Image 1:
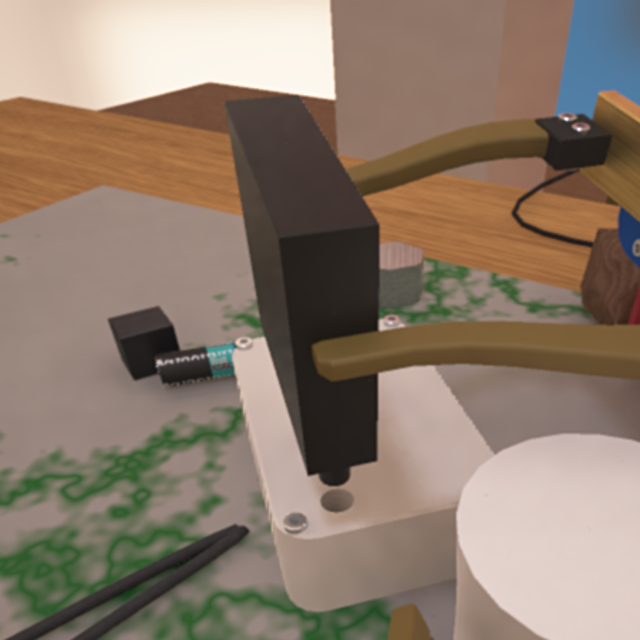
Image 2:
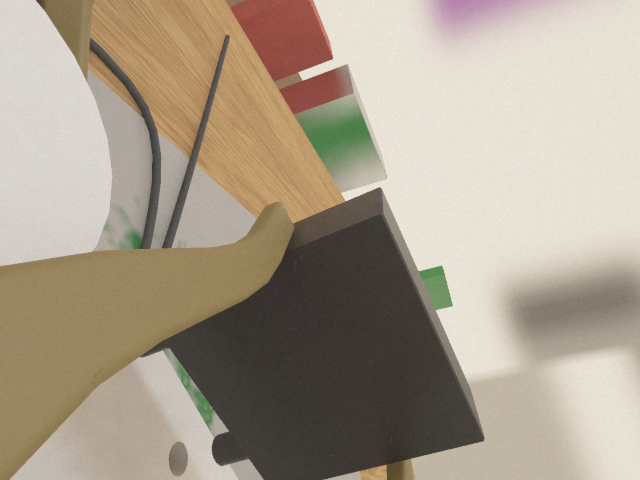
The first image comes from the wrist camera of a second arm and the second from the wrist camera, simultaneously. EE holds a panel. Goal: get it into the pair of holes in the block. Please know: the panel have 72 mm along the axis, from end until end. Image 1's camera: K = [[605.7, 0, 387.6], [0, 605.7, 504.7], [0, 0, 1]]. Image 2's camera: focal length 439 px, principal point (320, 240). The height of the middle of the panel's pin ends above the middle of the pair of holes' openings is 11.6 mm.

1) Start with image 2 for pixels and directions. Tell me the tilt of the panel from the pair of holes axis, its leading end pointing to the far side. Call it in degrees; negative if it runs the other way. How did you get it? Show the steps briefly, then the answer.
If it were straight, the panel would be seen about 55° from end-on
It's seen about 52° from end-on
Its back end leans 55 - 52 = 3° to the near side, so its leading end points to the far side
=> 3
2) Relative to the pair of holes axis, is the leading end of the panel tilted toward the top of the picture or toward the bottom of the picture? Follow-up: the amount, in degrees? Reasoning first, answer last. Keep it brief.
Leading end at (181, 399)
50 mm back along its center line: (347, 345)
If it were straight, that would be at (354, 364)
The difference has a component of 19.9 px toward the top of the picture
At about 4.21 px/mm, that's 19.9 / 4.21 = 4.7 mm
Its back end leans asin(4.7 / 50) = 5° that way, so its leading end points toward the bottom of the picture
=> Down, 5°
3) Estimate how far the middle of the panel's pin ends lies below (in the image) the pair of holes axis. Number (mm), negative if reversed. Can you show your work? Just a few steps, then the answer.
Leading end at (181, 399), pair of holes at (145, 407)
Gap along the axis ≈ 11.6 mm
Pushed straight in, it lands at (145, 406)
Its miss has a component of 1.3 px toward the top of the picture
Scale that way ≈ 3.74 px/mm
Offset = 1.3 / 3.74 = 0.3 mm
=> -0.3
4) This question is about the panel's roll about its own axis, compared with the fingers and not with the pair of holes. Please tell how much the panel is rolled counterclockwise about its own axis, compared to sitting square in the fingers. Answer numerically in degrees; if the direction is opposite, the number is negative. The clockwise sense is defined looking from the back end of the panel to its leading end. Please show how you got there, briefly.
Across its leading end, its midline runs from (129, 329) to (226, 460)
Square in the fingers, that would run from (129, 329) to (226, 460)
So it's rolled about 0°
=> 0
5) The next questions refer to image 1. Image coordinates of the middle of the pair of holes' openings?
(320, 454)
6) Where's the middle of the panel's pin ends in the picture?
(316, 424)
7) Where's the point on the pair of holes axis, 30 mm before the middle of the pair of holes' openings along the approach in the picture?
(311, 368)
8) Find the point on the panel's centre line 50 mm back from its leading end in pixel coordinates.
(301, 260)
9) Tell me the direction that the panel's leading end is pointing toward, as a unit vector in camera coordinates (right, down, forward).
[-0.02, 0.63, 0.78]
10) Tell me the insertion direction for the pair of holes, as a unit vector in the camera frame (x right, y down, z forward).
[0.00, 0.71, 0.70]
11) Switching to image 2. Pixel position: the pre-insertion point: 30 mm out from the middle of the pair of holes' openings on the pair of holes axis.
(241, 388)
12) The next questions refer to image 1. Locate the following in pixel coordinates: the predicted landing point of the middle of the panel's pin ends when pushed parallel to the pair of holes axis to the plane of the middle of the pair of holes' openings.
(320, 455)
